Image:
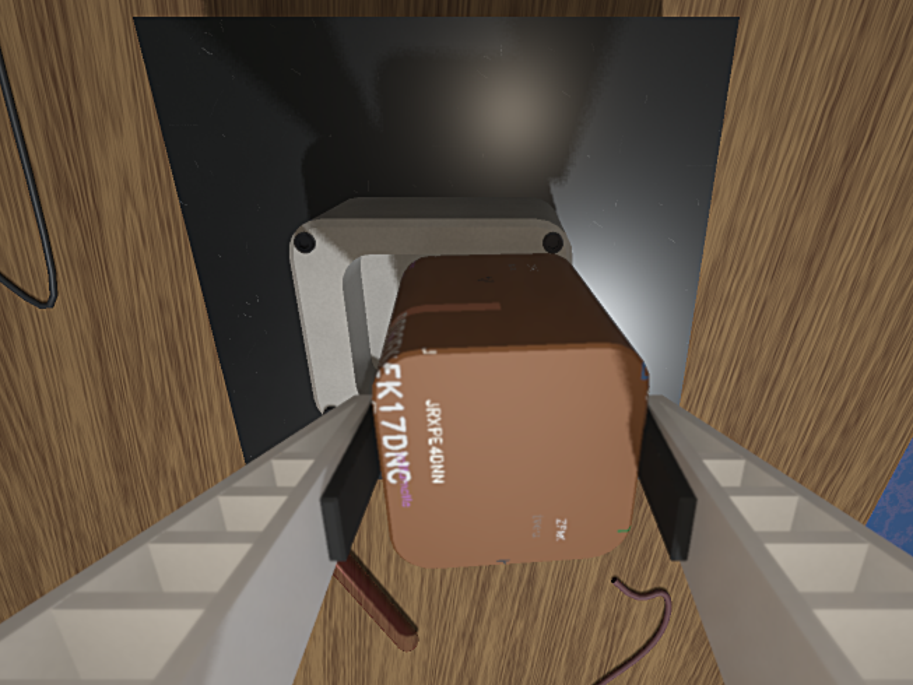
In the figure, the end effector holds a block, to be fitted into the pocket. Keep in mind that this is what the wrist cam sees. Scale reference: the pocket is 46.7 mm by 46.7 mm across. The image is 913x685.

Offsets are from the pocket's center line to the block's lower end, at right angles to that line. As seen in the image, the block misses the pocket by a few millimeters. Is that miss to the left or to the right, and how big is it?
To the right, 15.2 mm
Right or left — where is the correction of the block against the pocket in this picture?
Left
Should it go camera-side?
No.
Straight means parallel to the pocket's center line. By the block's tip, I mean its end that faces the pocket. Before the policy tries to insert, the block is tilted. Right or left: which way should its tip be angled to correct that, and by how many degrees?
Right, 5.4 degrees
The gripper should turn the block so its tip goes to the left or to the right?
So the tip goes to the right.
